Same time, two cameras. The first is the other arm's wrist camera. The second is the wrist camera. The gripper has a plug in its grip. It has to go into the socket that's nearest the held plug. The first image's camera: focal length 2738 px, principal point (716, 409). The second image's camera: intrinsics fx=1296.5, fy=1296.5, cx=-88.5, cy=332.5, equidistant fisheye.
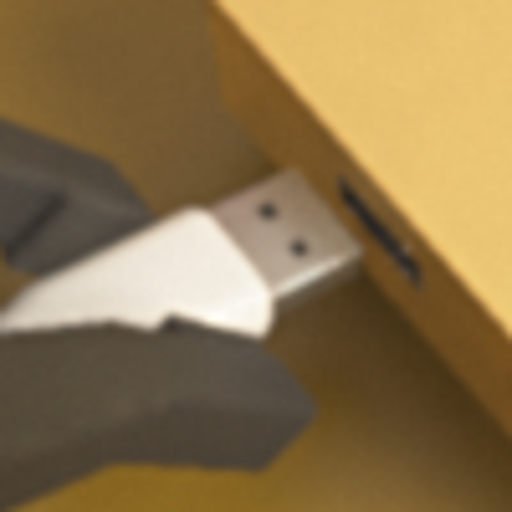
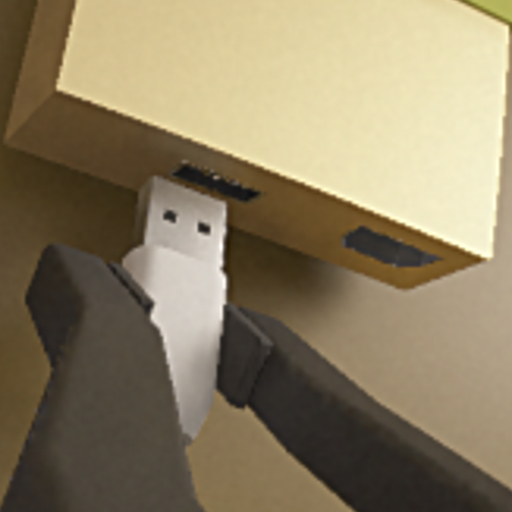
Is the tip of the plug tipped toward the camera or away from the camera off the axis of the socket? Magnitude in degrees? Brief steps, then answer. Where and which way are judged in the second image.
If it were straight, the plug would be seen about 67° from end-on
It's seen about 56° from end-on
Its rear end leans 67 - 56 = 11° toward the camera, so its tip points away from the camera
=> Away, 11 degrees
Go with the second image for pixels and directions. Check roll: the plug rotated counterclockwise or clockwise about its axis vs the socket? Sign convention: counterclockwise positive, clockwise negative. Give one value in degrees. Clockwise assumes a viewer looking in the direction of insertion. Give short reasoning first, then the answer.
Across its tip, its midline runs from (145, 181) to (220, 209)
Matched to the socket, that would run from (145, 181) to (220, 209)
So it's rolled about 0°
=> 0
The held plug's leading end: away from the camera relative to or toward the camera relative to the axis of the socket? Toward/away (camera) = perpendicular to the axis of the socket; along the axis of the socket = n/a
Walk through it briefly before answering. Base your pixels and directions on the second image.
The second image: tip at (183, 195), socket at (216, 183)
The first image: tip at (326, 220), socket at (380, 232)
Let g be the gap along the axis, d the offset away from the second image's camera, and s the offset to the right in the second image
s ≈ -4.3 mm
In the second image it looks 2.5 mm out along the axis: 0.92 g + 0.4 d + 0.01 s = 2.5
In the first image it looks -4.1 mm across the axis (down is positive): 0.74 d + 0.67 s = -4.1
Solving: g = 3.5 mm, d = -1.6 mm
=> Toward
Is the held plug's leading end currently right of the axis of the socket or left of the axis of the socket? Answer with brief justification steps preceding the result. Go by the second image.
Tip at (183, 195), socket at (216, 183)
Gap along the axis ≈ 3.4 mm
Pushed straight in, it lands at (187, 173)
Its miss has a component of 30.2 px left
Scale that way ≈ 6.99 px/mm
Offset = 30.2 / 6.99 = 4.3 mm
=> Left
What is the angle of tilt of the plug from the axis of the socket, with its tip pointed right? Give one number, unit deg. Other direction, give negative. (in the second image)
-4
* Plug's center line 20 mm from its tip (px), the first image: (162, 303)
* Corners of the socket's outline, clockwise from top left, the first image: (343, 178), (417, 263), (418, 286), (345, 202)
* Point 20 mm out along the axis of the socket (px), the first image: (219, 339)
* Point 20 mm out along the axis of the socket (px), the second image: (191, 314)
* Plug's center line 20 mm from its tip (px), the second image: (168, 319)
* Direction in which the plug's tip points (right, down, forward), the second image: [0.20, -0.88, 0.44]
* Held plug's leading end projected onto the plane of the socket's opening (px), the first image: (353, 202)
